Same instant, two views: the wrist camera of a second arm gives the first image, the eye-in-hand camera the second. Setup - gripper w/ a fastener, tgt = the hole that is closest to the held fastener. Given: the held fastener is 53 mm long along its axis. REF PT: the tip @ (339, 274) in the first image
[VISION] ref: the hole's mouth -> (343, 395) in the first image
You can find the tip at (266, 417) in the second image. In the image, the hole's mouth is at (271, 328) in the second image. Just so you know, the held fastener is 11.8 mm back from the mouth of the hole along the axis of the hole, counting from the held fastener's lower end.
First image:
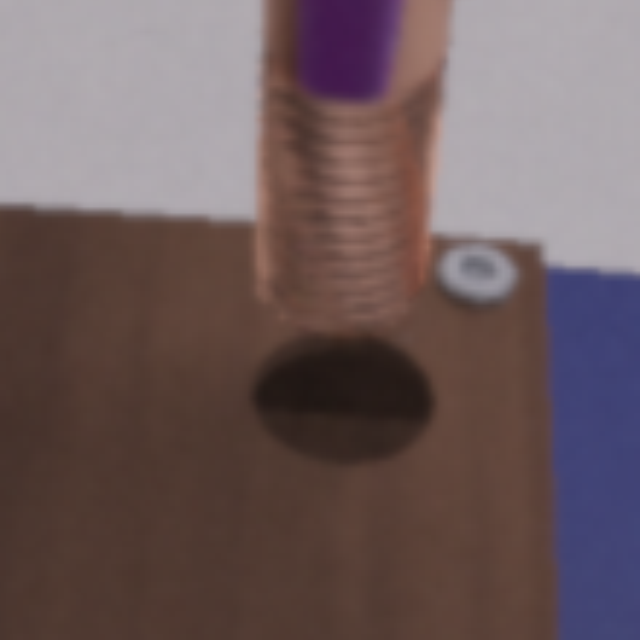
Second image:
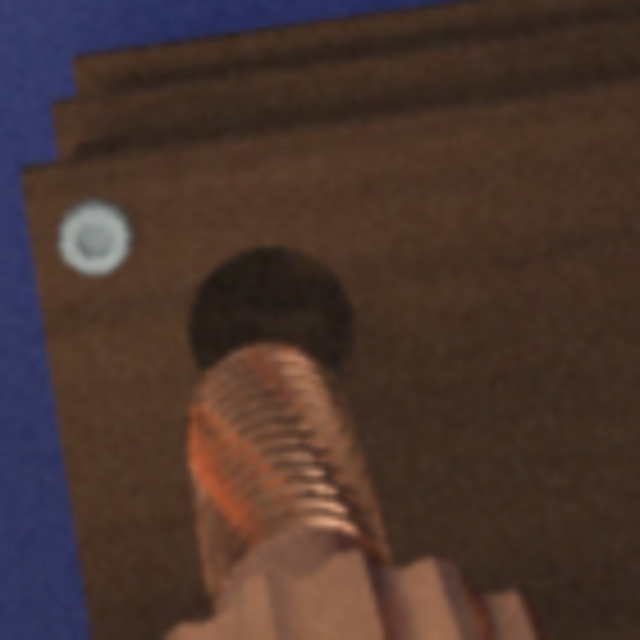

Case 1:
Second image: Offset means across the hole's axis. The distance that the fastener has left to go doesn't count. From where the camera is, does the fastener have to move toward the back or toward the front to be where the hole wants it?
front

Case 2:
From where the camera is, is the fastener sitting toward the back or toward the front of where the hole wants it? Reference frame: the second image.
back

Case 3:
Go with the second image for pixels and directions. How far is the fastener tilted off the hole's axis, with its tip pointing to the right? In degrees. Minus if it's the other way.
-8

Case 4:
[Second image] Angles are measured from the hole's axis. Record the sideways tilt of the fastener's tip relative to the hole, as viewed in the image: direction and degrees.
Left, 8°
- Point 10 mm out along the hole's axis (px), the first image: (353, 296)
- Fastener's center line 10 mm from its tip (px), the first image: (346, 180)
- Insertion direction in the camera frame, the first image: [0.00, 0.65, 0.76]
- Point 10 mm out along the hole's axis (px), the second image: (267, 390)
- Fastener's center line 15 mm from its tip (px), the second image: (290, 533)
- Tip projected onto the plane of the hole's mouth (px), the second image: (271, 342)
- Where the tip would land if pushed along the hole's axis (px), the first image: (327, 392)
